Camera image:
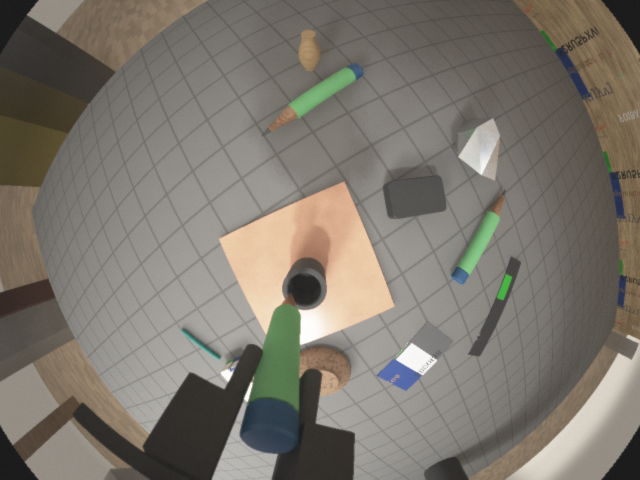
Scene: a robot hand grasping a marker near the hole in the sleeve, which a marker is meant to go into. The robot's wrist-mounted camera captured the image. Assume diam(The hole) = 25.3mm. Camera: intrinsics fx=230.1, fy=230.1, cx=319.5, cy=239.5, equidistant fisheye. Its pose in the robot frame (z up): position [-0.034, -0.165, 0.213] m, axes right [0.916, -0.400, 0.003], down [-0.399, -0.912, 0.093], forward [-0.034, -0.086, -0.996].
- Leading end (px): (290, 293)
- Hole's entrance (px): (304, 289)
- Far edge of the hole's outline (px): (299, 304)
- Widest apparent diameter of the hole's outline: 34 px
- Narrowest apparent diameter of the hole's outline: 32 px
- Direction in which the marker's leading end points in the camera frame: [-0.06, -0.15, 0.99]
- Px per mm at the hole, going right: 1.3
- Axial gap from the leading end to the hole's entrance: 1.1 mm
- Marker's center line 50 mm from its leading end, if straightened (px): (279, 322)
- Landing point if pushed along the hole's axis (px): (290, 293)
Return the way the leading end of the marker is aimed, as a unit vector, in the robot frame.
[-0.03, 0.07, -1.00]
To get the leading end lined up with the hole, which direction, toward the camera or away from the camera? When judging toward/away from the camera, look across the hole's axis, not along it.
Toward
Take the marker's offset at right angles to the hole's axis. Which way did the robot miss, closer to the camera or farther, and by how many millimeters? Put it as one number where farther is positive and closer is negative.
+5.9 mm
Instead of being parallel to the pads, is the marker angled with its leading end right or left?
Left
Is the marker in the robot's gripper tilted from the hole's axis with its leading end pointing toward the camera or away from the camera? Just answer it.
Toward
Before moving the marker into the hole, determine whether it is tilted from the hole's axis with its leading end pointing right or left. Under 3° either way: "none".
Left
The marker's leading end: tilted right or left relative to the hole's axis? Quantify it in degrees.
Left, 3.9°
